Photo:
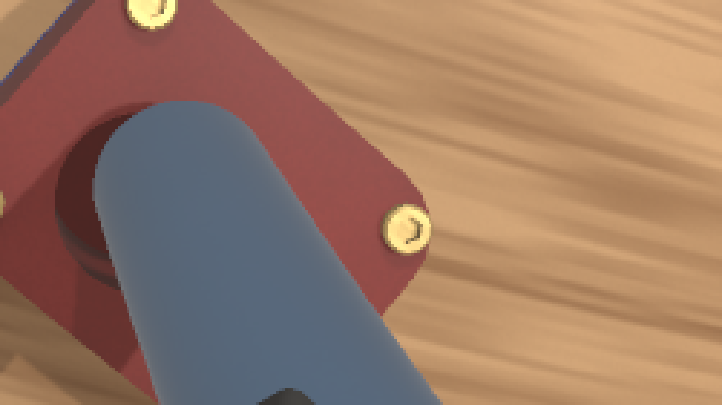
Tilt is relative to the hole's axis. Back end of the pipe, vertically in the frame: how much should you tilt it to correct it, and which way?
10.8°, up
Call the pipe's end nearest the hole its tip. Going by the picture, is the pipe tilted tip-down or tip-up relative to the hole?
tip-up
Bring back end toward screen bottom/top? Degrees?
Toward screen top, 10.8°
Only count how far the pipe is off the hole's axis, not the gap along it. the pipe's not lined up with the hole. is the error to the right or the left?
to the right
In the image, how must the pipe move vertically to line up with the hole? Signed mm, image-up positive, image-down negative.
-3.6 mm
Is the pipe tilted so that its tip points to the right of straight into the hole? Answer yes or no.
no
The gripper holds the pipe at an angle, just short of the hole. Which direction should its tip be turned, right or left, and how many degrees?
Right, 2.2 degrees
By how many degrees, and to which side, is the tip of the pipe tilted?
2.2° to the left
